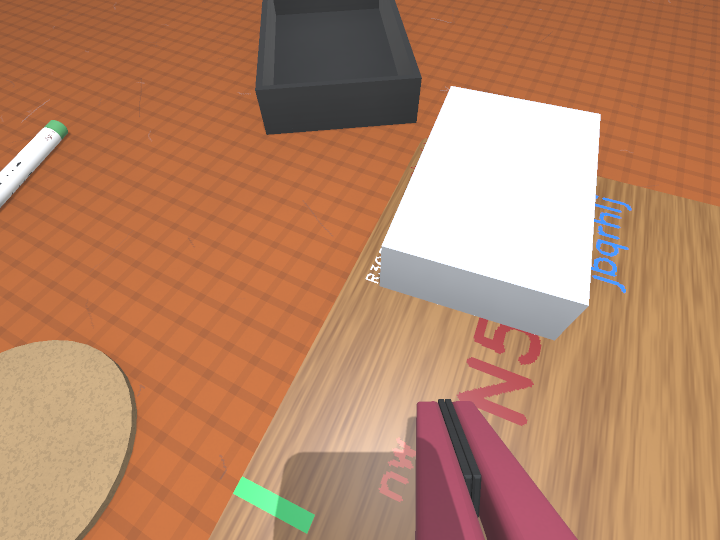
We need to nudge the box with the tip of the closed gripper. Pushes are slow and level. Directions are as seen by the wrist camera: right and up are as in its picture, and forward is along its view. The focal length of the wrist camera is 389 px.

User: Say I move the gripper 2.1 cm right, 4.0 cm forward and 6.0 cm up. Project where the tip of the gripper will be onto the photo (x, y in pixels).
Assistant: [472, 239]

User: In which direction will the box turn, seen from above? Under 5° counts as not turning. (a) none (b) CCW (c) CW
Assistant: a
